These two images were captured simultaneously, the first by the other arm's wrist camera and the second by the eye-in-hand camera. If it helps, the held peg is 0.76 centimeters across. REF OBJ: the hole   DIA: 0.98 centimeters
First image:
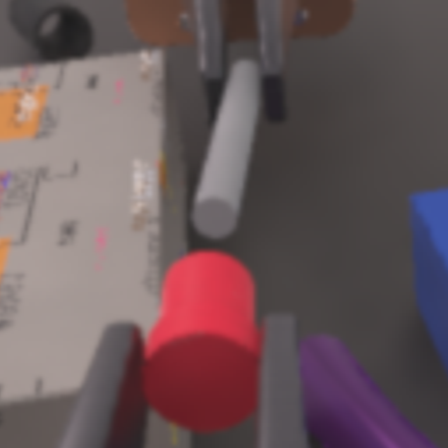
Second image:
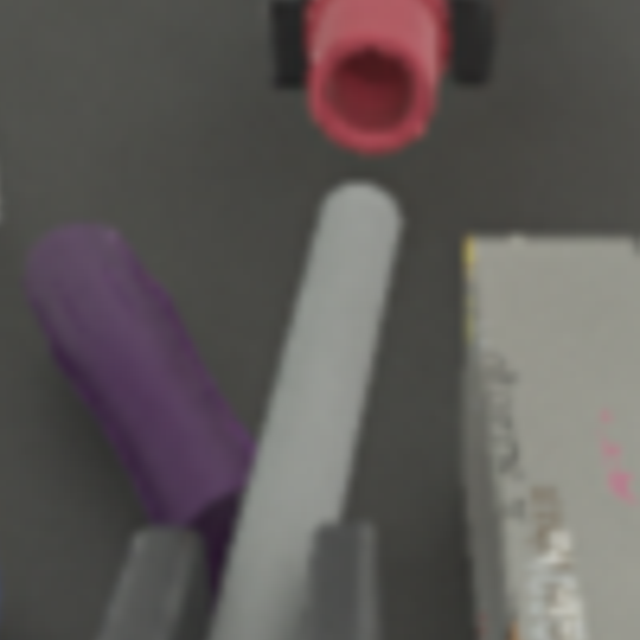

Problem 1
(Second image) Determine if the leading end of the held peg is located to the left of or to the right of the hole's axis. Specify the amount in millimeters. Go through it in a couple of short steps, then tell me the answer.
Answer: Tip at [360, 219], hole at [370, 95]
Gap along the axis ≈ 27.2 mm
Pushed straight in, it lands at [372, 111]
Its miss has a component of 3.8 px right
Scale that way ≈ 9.15 px/mm
Offset = 3.8 / 9.15 = 0.4 mm
So: right, 0.4 mm
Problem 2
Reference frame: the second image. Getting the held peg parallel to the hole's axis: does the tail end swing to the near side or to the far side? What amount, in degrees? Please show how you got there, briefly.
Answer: If it were straight, the held peg would be seen about 25° from end-on
It's seen about 29° from end-on
Its tail end leans 29 - 25 = 4° to the far side, so its tip points to the near side
So: near side, 4 deg
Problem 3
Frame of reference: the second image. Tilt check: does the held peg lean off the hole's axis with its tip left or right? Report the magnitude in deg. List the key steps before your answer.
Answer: Tip at [360, 219]
50 mm back along its center line: [290, 518]
If it were straight, that would be at [330, 493]
The difference has a component of 36.9 px left
At about 12.52 px/mm, that's 36.9 / 12.52 = 2.9 mm
Its tail end leans asin(2.9 / 50) = 3° that way, so its tip points right
So: right, 3 deg
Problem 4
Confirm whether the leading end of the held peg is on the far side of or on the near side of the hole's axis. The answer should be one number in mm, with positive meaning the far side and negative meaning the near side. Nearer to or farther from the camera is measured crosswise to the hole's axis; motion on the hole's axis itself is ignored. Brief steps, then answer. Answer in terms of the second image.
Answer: The second image: tip at [360, 219], hole at [370, 95]
The first image: tip at [214, 217], hole at [209, 290]
Let g be the gap along the axis, d the offset away from the second image's camera, and s the offset to the right in the second image
s ≈ 0.4 mm
In the second image it looks 11.9 mm out along the axis: 0.37 g + 0.93 d = 11.9
In the first image it looks 12.5 mm out along the axis: 0.52 g - 0.81 d - 0.28 s = 12.5
Solving: g = 27.3 mm, d = 1.9 mm
So: 1.9
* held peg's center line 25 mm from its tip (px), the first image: [227, 161]
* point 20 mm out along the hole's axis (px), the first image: [212, 227]
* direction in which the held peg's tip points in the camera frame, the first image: [0.02, 0.56, -0.83]
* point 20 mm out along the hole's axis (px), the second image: [362, 171]
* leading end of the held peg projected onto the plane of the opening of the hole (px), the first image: [209, 301]
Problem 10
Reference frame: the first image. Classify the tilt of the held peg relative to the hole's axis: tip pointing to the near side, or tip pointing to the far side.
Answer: near side
